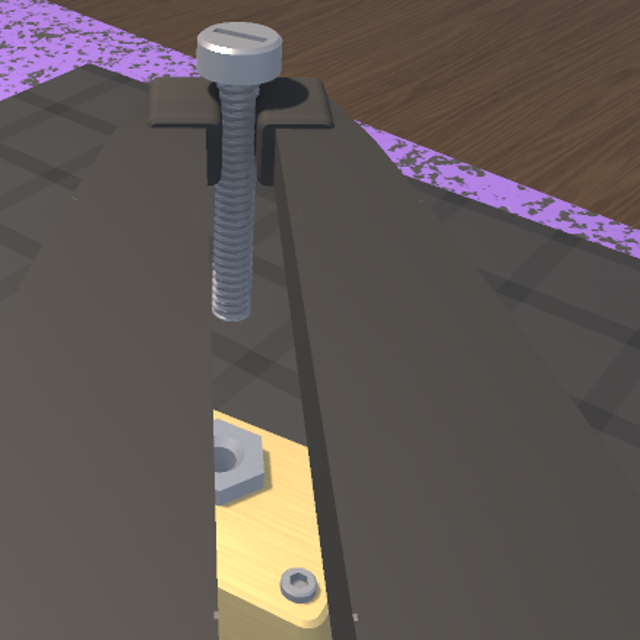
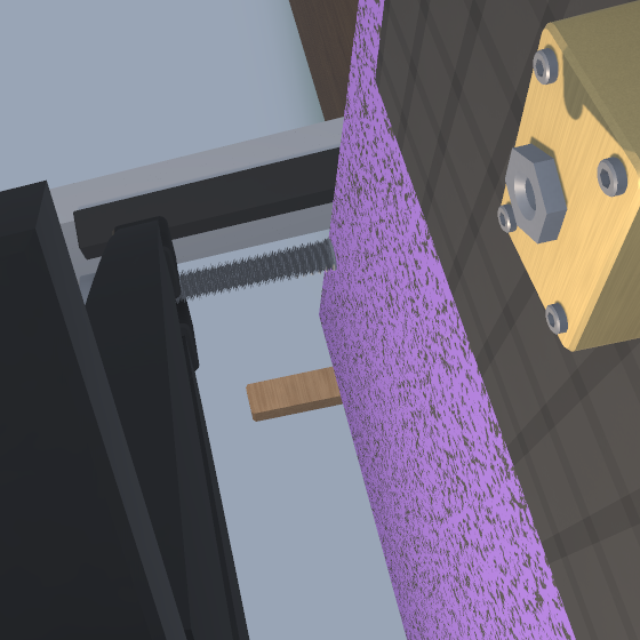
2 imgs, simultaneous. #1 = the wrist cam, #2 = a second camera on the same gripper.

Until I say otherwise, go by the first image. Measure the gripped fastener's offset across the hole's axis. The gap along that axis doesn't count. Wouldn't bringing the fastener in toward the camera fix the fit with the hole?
No
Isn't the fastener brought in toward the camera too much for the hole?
Yes
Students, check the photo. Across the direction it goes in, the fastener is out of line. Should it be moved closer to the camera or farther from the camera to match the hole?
Farther
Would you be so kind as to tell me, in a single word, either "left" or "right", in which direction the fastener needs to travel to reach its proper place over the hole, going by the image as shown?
left
